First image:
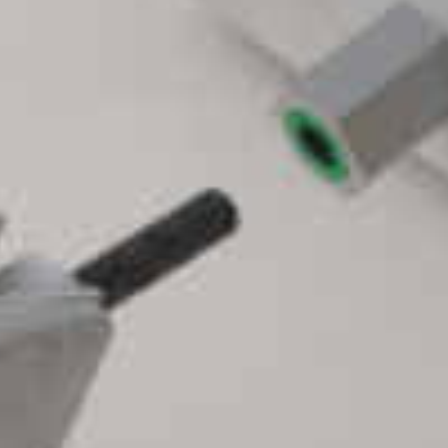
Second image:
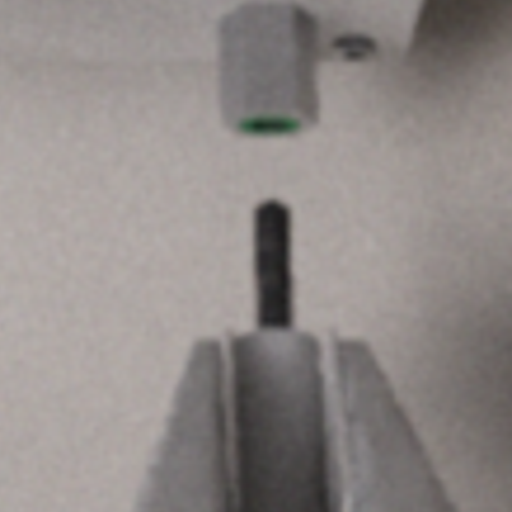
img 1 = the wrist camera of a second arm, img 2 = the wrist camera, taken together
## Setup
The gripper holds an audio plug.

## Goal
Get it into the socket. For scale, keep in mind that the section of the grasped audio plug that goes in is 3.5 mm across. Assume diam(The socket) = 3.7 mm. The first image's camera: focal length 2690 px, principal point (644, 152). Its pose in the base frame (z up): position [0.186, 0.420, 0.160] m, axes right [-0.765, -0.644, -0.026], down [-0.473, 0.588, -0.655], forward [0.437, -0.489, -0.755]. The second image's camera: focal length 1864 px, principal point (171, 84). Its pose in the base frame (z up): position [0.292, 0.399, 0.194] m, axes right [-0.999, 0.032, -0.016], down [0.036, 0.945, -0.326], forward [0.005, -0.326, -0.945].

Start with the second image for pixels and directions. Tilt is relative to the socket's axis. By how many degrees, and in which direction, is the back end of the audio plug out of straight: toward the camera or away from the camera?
10.0°, toward the camera
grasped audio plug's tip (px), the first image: (226, 207)
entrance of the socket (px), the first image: (317, 145)
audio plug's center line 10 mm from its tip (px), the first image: (109, 279)
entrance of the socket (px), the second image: (269, 125)
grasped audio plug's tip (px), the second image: (271, 205)
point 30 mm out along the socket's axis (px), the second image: (274, 440)
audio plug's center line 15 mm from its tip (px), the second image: (275, 356)
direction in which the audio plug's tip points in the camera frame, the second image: [0.00, -0.87, 0.49]
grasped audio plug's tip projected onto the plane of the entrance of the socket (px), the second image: (270, 122)
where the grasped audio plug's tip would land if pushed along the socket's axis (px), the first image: (316, 137)
